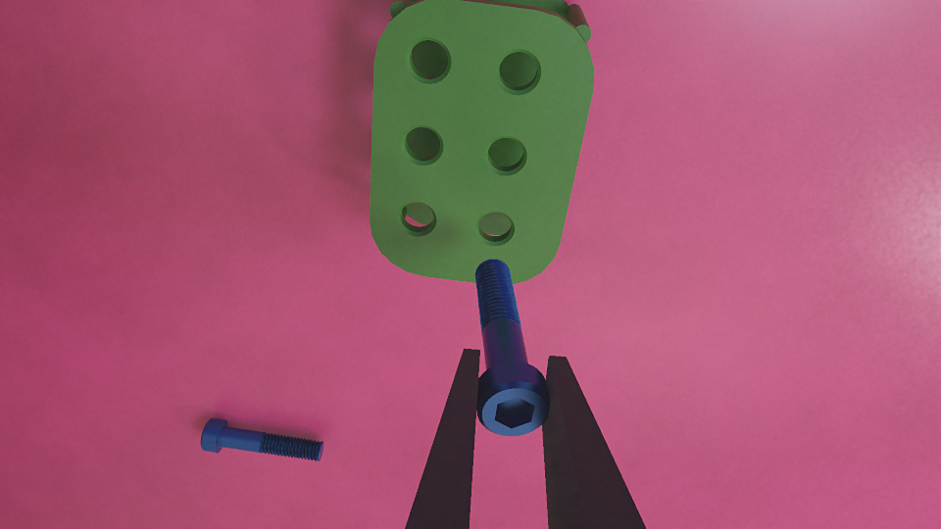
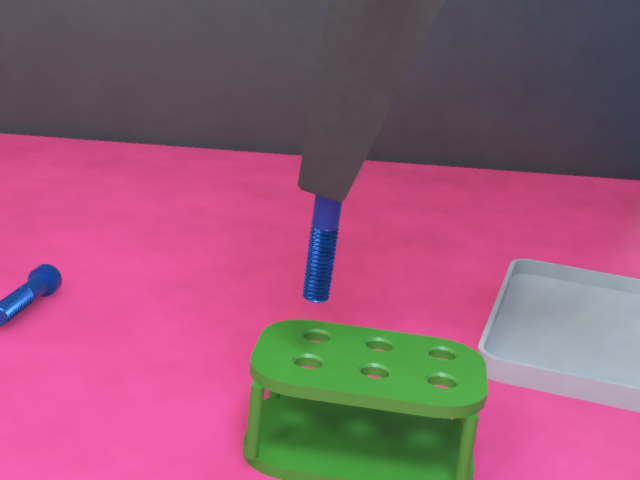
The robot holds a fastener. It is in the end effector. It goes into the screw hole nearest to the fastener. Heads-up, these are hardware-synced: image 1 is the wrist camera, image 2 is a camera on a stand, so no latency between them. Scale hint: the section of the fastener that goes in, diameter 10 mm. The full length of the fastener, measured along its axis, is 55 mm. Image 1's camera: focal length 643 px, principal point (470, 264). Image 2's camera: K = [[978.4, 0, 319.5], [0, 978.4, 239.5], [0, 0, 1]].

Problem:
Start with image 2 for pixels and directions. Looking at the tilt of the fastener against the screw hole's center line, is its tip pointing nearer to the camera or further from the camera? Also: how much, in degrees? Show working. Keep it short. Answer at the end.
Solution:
If it were straight, the fastener would be seen about 69° from end-on
It's seen about 63° from end-on
Its rear end leans 69 - 63 = 6° nearer to the camera, so its tip points further from the camera
Answer: Further, 6°
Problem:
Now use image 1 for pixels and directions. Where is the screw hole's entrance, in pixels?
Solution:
(494, 228)
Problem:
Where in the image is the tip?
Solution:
(492, 273)
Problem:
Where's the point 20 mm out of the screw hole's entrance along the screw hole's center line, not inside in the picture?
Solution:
(492, 263)
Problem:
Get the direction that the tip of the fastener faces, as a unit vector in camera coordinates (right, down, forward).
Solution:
[-0.05, -0.52, 0.86]
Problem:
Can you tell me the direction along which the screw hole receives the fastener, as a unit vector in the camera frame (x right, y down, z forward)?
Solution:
[0.06, -0.54, 0.84]
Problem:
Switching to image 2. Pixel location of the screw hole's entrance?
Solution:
(308, 360)
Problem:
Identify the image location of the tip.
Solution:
(315, 296)
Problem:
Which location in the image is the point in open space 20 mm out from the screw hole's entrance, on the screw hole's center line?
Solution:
(314, 310)
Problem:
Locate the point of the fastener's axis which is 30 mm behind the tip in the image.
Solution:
(325, 220)
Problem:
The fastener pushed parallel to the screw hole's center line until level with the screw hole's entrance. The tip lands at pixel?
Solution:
(308, 361)
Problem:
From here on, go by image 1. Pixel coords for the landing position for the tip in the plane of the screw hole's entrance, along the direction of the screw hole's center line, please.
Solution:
(495, 228)
